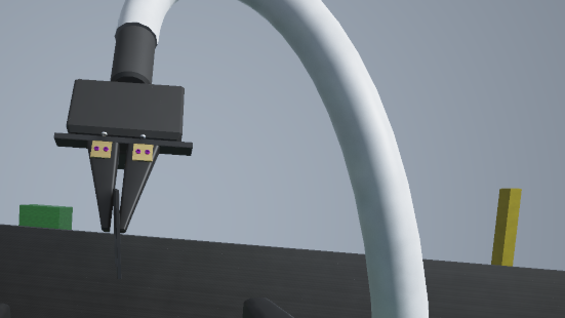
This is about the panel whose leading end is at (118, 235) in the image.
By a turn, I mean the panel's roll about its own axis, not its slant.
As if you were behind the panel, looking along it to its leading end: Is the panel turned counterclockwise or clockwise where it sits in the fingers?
clockwise
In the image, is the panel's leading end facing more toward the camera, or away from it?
toward
